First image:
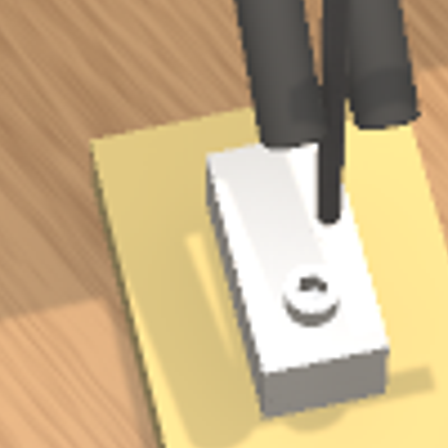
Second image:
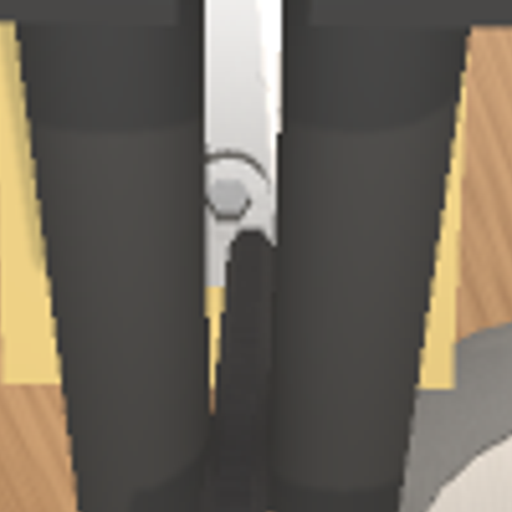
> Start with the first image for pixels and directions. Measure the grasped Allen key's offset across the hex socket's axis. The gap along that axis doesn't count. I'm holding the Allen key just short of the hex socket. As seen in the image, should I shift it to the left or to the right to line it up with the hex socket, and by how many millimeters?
To the left, 2 mm
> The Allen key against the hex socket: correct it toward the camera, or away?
toward the camera
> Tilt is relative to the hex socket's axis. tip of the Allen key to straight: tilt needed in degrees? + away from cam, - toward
-4°
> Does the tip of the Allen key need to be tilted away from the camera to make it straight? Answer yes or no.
no
